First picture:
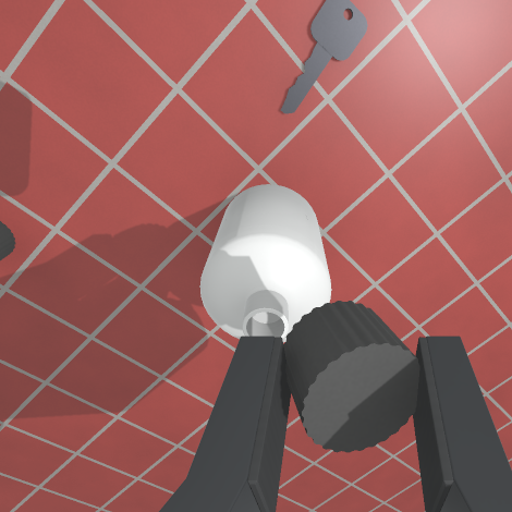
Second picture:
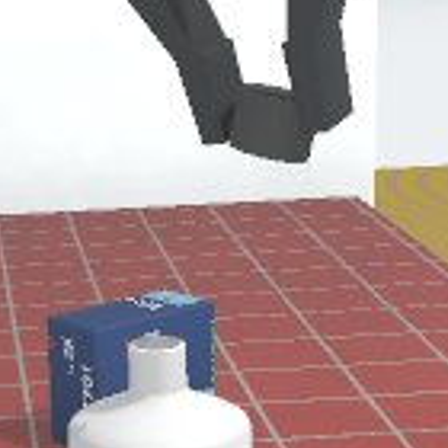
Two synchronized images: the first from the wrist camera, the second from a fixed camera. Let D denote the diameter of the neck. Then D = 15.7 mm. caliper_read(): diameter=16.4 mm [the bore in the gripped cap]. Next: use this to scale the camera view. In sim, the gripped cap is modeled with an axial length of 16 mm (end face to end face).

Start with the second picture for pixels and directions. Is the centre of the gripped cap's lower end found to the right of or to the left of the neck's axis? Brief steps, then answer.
Leading end at (268, 151), neck at (157, 343)
Gap along the axis ≈ 49.6 mm
Pushed straight on, it lands at (269, 328)
Its miss has a component of 112.2 px right
Scale that way ≈ 3.63 px/mm
Offset = 112.2 / 3.63 = 30.9 mm
=> Right
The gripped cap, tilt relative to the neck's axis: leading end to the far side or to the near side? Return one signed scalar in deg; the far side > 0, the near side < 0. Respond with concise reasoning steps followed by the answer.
If it were straight, the gripped cap would be seen about 81° from end-on
It's seen about 80° from end-on
Its tail end leans 81 - 80 = 1° to the near side, so its leading end points to the far side
=> 1
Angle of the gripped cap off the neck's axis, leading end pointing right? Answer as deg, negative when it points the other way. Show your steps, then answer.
Leading end at (268, 151)
10 mm back along its center line: (276, 115)
If it were straight, that would be at (268, 114)
The difference has a component of 8.6 px right
At about 3.74 px/mm, that's 8.6 / 3.74 = 2.3 mm
Its tail end leans asin(2.3 / 10) = 13° that way, so its leading end points left
=> -13
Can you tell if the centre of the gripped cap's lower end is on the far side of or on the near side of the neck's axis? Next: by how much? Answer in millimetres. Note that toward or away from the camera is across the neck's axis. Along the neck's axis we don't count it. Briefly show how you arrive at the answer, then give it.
The second picture: leading end at (268, 151), neck at (157, 343)
The first picture: leading end at (335, 350), neck at (265, 327)
Let g be the gap along the axis, d the offset away from the second picture's camera, and s the offset to the right in the second picture
s ≈ 30.9 mm
In the second picture it looks 51.2 mm out along the axis: 0.96 g + 0.27 d - 0.01 s = 51.2
In the first picture it looks 4.0 mm out along the axis: 0.58 g - 0.61 d - 0.53 s = 4.0
Solving: g = 49.7 mm, d = 13.9 mm
=> Far side, 13.9 mm
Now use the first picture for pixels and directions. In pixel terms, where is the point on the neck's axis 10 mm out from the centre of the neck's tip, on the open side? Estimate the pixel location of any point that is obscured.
(264, 345)
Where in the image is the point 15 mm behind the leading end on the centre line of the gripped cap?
(363, 396)
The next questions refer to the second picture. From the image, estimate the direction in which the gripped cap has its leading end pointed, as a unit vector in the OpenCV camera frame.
[-0.19, 0.92, 0.33]
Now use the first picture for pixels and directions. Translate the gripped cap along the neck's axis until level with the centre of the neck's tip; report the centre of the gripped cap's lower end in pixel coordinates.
(316, 249)
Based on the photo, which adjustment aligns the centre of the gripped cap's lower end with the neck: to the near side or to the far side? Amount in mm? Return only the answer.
Far side, 29.0 mm
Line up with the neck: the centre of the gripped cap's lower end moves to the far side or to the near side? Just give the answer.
Far side
